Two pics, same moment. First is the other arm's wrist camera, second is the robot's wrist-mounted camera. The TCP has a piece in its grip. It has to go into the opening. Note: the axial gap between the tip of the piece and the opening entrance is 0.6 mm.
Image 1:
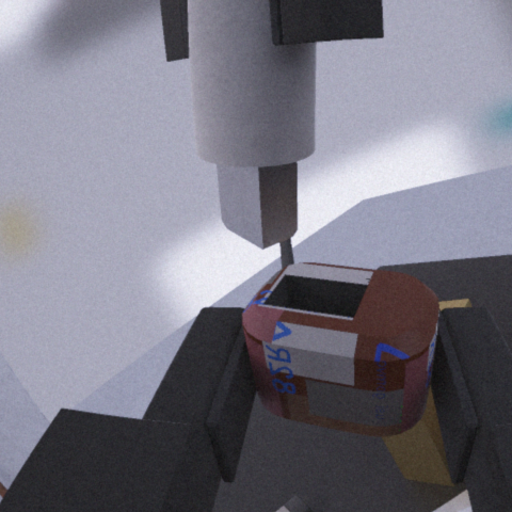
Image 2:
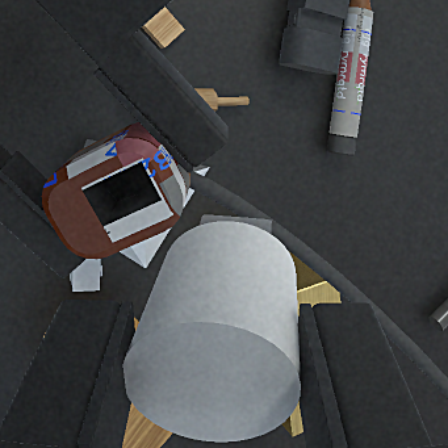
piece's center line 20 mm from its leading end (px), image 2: (227, 285)
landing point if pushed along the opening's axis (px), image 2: (236, 232)
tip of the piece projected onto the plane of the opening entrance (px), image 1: (259, 235)
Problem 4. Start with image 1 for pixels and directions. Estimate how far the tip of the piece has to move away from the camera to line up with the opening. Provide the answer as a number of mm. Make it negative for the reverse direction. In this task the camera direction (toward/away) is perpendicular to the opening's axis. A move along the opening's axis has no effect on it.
-22.0
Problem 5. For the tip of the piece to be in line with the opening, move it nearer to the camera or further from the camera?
nearer
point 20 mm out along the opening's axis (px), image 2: (95, 237)
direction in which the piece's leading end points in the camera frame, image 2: [0.07, -0.45, 0.89]
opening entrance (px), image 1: (316, 294)
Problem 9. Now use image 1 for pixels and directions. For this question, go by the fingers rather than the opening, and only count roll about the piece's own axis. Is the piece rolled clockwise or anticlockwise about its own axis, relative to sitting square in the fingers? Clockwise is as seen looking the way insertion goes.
clockwise
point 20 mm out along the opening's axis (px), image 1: (307, 159)
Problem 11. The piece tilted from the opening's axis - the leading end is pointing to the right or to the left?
left
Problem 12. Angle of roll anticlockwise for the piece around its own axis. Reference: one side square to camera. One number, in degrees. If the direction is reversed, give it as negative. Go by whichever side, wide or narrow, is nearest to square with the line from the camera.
35
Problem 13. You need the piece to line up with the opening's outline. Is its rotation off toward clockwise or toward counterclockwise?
It's off toward clockwise.
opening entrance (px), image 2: (121, 195)
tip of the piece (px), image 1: (259, 232)
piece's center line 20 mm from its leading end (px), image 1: (253, 128)
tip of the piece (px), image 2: (236, 233)
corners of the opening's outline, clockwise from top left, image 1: (285, 274), (368, 284), (353, 318), (262, 304)
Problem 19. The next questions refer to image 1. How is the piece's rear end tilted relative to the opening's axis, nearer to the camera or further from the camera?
nearer
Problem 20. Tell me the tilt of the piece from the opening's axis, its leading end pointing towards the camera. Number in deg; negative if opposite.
-2
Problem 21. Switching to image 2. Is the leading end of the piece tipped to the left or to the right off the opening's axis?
right
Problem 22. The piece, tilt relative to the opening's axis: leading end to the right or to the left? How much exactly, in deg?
3° right
